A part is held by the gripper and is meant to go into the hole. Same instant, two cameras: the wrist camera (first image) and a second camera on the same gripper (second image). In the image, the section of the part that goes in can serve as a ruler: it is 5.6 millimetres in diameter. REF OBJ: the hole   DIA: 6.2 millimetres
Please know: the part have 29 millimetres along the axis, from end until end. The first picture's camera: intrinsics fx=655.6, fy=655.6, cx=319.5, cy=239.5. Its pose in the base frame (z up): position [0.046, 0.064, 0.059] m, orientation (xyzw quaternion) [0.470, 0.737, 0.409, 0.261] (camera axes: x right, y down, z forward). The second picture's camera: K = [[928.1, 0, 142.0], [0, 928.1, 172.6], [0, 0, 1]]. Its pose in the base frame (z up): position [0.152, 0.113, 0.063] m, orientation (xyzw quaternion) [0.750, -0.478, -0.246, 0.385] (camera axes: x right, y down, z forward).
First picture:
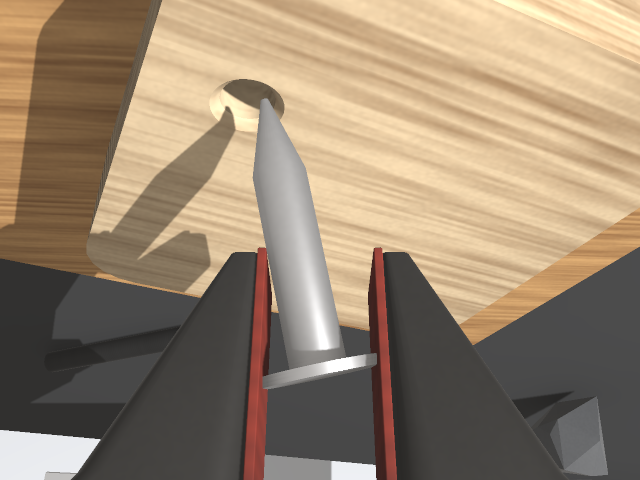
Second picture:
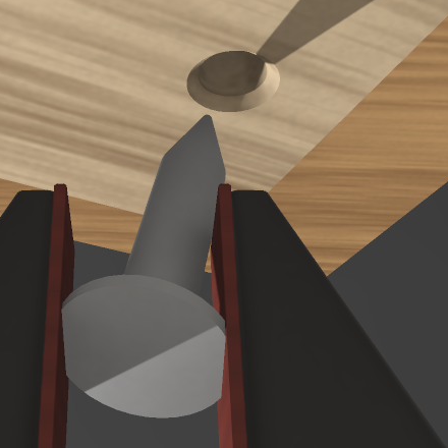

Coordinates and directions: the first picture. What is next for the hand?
Swing the part's back end 14 deg left and 17 deg to the near side, pivoting on its tip. Move the part 2 mm left and 3 mm to the far side. Then guide it straight in.
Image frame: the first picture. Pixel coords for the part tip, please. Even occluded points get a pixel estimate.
(264, 100)
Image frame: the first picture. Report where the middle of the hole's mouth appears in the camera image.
(247, 106)
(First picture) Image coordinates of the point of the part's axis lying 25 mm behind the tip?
(311, 333)
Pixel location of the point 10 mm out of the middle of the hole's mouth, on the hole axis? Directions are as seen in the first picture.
(241, 178)
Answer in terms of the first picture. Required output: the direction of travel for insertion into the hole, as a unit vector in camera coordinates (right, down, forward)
[0.00, -0.85, 0.53]
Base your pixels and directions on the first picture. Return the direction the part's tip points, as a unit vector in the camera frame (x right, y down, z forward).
[-0.20, -0.95, 0.23]
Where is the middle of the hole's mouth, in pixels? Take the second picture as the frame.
(233, 82)
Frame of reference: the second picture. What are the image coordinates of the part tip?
(207, 118)
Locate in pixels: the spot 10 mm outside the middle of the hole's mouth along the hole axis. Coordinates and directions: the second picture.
(239, 173)
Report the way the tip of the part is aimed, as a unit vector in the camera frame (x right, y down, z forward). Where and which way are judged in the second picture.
[0.20, -0.58, 0.79]
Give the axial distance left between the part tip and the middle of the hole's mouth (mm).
2 mm
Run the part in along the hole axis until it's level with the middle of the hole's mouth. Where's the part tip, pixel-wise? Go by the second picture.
(206, 103)
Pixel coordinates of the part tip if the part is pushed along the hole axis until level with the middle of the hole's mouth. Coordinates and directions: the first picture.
(265, 88)
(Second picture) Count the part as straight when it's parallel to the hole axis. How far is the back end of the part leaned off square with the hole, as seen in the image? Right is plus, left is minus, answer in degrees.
-10°
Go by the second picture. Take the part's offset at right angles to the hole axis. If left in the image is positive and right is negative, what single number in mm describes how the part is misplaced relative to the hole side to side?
+3 mm
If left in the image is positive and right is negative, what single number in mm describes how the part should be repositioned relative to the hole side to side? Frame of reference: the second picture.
-3 mm
